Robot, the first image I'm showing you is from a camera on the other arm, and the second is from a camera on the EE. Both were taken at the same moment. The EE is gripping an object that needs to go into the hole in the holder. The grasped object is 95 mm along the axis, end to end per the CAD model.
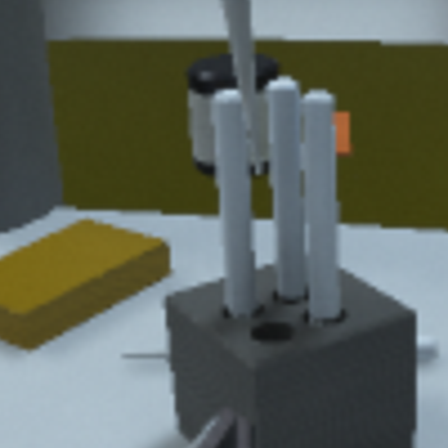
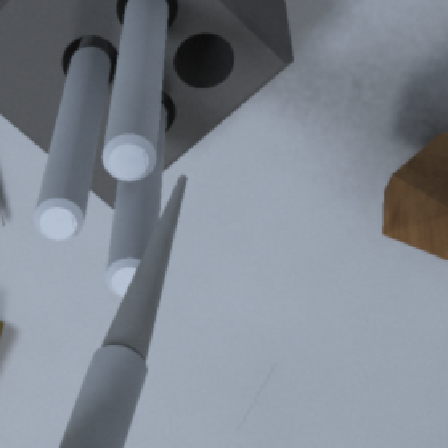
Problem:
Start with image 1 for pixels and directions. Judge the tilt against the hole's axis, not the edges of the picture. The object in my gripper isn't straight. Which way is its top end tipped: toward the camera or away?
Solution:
Away from the camera.
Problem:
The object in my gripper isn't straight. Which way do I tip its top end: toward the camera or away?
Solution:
Toward the camera.
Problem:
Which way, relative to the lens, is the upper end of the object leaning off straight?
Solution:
Away from the lens
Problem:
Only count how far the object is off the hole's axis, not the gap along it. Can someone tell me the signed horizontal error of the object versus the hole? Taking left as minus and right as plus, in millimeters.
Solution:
-1 mm
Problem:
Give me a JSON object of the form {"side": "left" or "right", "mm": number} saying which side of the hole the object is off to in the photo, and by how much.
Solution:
{"side": "left", "mm": 1}
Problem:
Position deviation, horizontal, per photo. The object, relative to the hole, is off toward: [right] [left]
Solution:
Left
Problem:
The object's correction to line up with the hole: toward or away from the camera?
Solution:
Toward
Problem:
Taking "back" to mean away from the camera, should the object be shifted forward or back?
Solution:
forward
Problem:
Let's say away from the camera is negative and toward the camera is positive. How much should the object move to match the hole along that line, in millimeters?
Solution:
+3 mm
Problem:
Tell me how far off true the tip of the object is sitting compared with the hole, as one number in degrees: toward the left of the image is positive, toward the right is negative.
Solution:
-4°
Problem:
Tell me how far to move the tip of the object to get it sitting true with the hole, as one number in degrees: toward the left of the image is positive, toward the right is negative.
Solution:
4°
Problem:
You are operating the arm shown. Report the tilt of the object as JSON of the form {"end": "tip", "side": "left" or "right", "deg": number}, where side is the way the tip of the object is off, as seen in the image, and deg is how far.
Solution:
{"end": "tip", "side": "right", "deg": 4}
